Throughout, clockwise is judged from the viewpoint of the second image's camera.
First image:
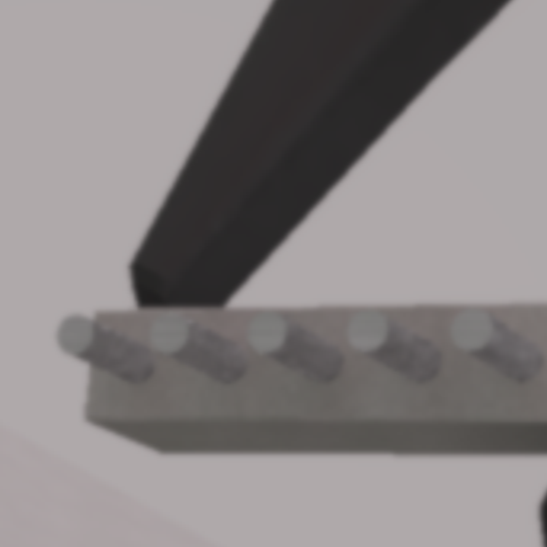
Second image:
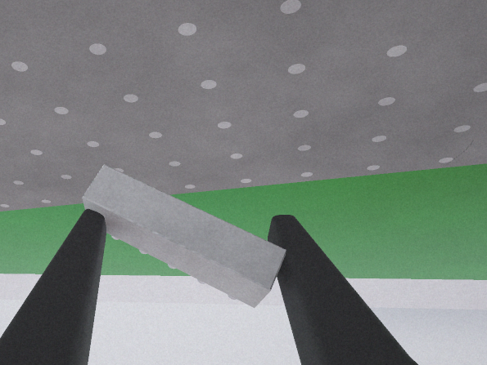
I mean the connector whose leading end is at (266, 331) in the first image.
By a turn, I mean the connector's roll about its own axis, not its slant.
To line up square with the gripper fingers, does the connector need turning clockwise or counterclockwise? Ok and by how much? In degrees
counterclockwise, 26 degrees
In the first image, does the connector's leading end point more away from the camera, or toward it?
toward
